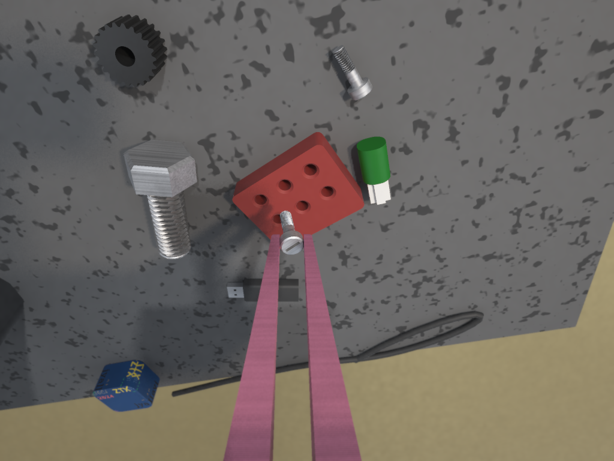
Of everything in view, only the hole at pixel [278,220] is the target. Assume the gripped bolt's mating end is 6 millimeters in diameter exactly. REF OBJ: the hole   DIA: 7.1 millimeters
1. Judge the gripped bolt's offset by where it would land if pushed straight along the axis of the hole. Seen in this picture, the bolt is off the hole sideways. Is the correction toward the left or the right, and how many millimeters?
Toward the left, 4 mm

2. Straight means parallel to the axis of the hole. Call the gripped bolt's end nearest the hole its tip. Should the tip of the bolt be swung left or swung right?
It should be swung right.

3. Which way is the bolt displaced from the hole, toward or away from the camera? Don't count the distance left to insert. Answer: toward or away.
toward
